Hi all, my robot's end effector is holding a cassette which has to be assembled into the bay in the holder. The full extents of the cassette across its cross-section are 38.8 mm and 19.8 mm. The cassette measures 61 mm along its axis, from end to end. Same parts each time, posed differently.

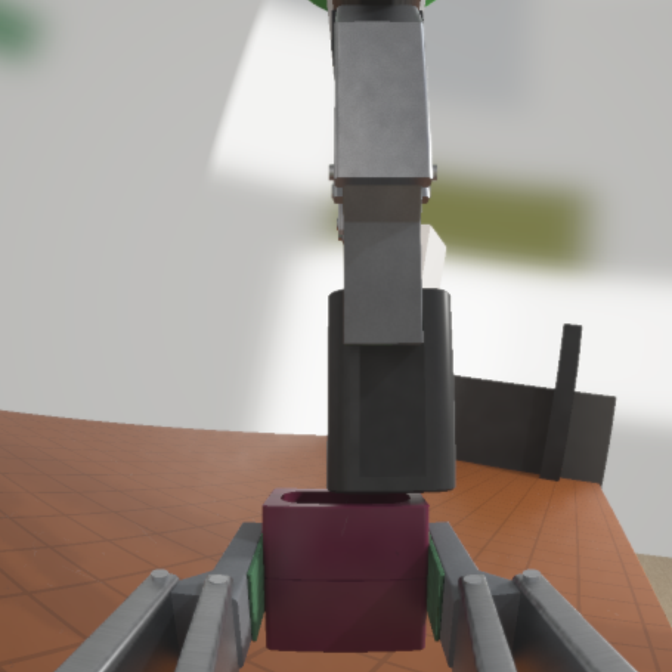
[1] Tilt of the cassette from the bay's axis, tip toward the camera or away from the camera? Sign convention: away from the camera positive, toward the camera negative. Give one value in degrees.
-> -5
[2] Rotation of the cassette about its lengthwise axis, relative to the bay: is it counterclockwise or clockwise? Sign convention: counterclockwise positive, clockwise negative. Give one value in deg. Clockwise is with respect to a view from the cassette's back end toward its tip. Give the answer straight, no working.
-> -2

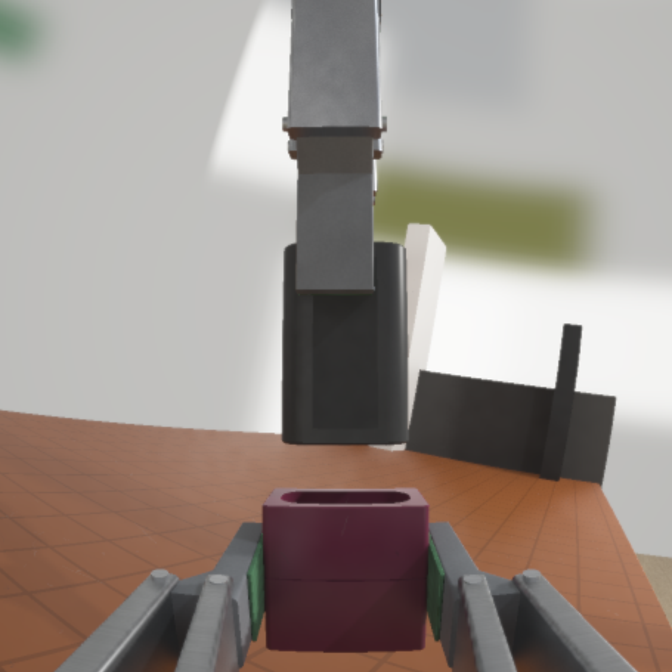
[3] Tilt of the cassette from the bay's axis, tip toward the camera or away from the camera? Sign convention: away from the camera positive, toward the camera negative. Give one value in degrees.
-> 0
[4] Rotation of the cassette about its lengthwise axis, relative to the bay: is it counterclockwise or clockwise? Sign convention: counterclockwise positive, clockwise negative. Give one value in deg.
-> 0
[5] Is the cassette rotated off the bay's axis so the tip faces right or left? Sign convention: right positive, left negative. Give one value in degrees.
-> 0

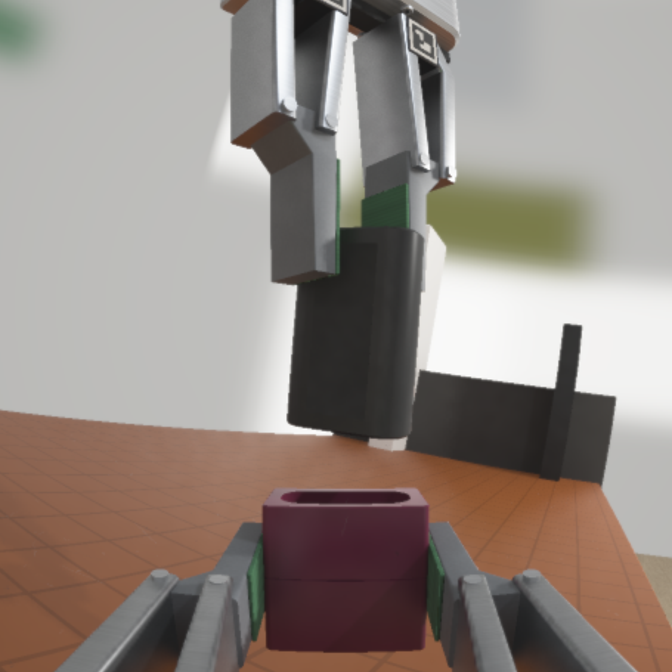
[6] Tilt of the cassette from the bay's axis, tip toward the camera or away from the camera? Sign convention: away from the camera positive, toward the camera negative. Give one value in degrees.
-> +4
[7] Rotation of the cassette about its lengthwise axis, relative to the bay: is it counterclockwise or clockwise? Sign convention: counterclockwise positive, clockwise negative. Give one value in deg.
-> -25
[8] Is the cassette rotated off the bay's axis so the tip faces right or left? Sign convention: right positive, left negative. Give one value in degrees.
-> -4

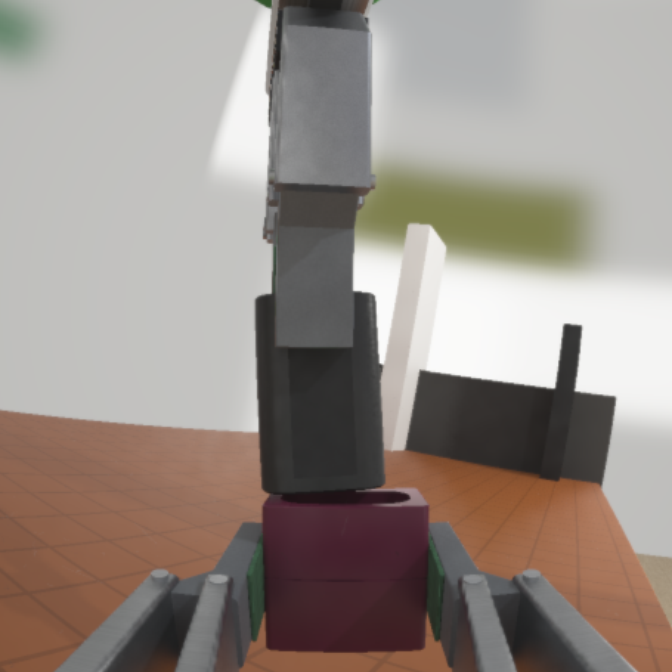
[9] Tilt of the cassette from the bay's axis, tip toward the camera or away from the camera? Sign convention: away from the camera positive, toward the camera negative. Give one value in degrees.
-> 0
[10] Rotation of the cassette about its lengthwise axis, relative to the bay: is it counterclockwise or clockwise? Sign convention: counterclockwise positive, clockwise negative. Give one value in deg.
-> +7
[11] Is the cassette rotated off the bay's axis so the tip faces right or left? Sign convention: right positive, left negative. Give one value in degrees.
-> +3

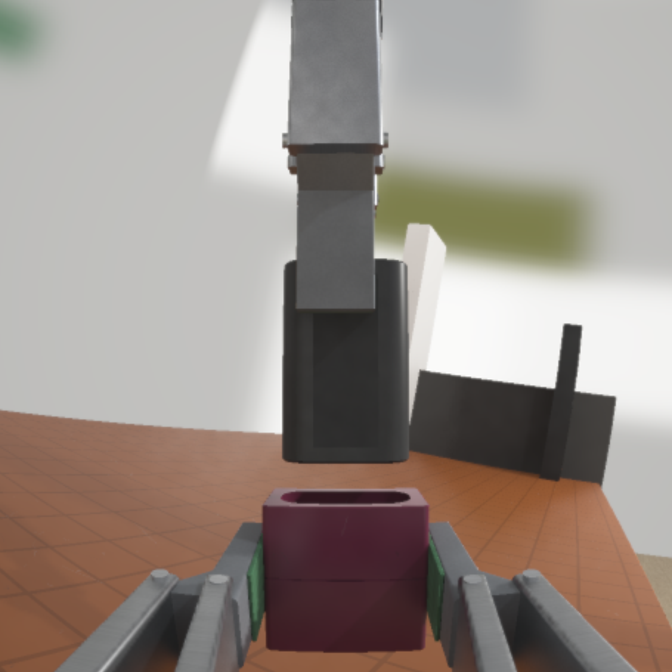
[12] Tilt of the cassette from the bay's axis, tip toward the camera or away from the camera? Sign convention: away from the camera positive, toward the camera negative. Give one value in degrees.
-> 0
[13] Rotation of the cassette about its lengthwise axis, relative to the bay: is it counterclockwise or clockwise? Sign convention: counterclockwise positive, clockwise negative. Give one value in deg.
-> 0
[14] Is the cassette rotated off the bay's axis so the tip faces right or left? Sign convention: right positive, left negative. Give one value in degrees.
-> 0

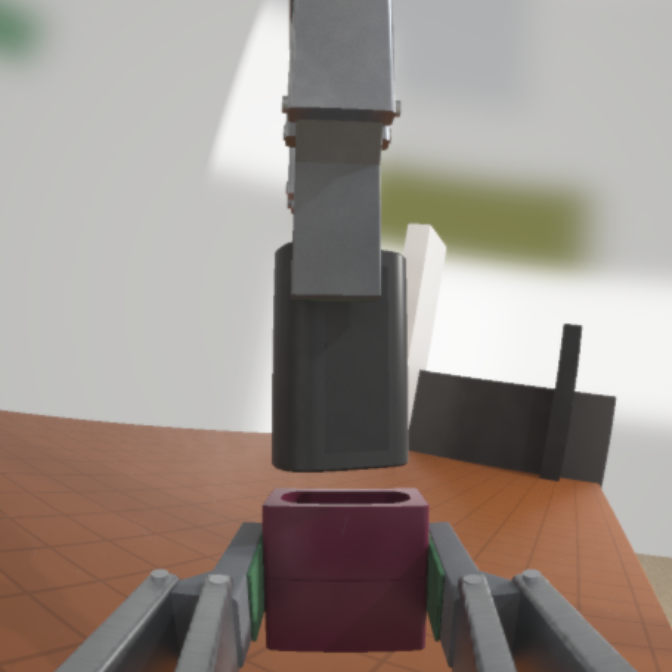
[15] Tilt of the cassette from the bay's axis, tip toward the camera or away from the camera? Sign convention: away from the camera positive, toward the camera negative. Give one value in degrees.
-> -1
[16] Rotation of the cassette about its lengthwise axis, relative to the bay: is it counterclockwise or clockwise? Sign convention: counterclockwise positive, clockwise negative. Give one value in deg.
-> +26
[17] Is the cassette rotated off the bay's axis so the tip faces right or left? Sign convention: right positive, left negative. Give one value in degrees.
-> 0

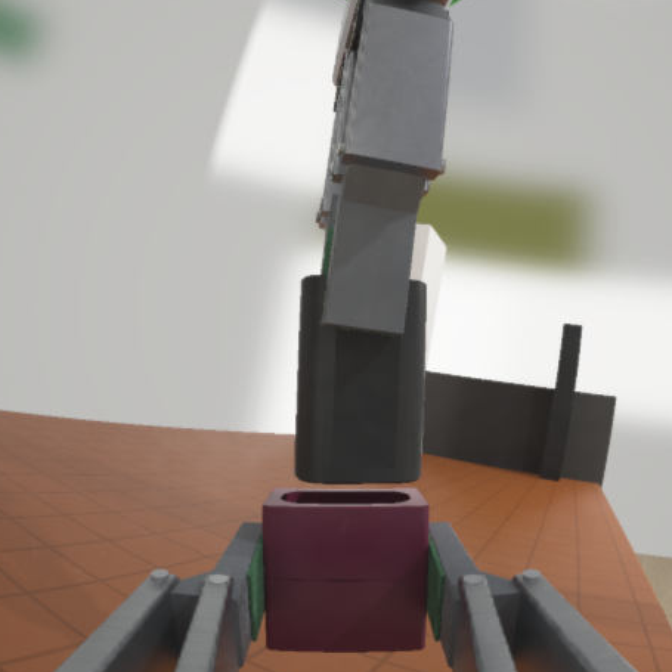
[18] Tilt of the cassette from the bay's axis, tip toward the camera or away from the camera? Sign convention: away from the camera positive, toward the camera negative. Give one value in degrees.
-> +3
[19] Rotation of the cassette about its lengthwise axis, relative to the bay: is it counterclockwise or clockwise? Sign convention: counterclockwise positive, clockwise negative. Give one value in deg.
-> +9
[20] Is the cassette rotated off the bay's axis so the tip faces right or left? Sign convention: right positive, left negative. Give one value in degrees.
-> -2

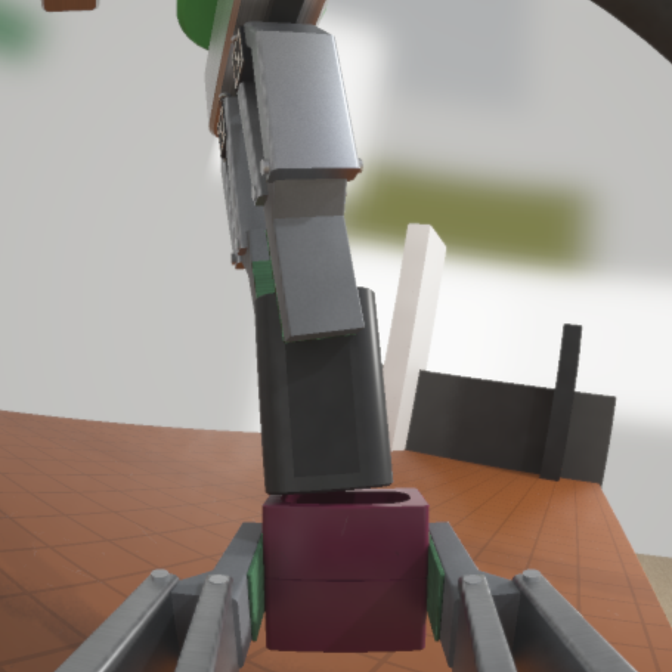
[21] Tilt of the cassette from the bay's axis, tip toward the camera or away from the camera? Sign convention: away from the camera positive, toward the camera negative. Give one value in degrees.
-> -7
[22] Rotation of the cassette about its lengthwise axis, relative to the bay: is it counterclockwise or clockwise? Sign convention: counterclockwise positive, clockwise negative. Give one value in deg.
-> +1
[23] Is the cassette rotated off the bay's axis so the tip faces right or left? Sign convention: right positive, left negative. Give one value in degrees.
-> +5
